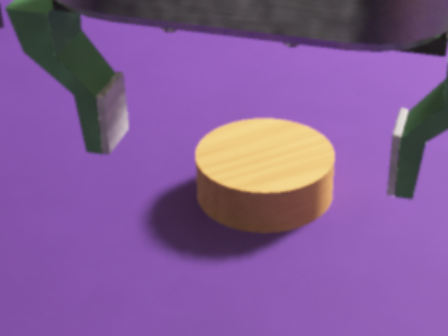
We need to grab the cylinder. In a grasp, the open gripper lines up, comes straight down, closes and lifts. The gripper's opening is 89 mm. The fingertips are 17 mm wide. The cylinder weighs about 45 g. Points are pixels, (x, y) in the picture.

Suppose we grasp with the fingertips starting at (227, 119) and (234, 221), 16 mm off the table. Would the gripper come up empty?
No.
